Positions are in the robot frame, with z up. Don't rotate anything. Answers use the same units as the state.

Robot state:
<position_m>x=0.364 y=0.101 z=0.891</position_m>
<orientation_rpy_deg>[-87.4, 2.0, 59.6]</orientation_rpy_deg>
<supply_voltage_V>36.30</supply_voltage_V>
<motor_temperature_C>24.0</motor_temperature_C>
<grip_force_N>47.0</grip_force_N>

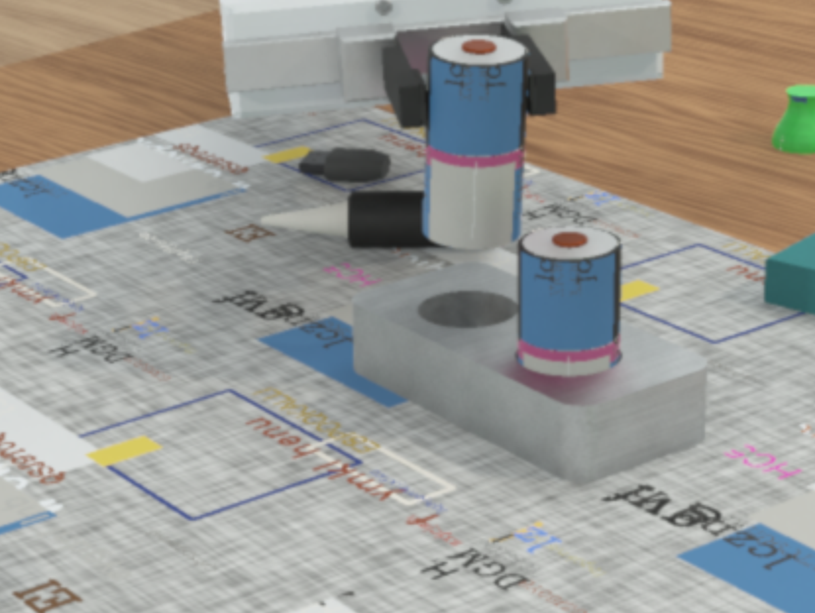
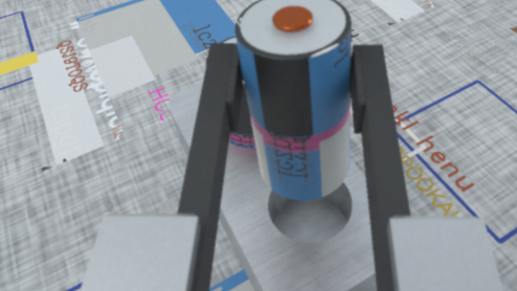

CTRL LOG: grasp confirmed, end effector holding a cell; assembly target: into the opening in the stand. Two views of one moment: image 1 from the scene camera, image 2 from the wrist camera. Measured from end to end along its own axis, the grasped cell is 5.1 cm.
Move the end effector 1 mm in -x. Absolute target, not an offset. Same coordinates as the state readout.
x=0.363 y=0.101 z=0.891
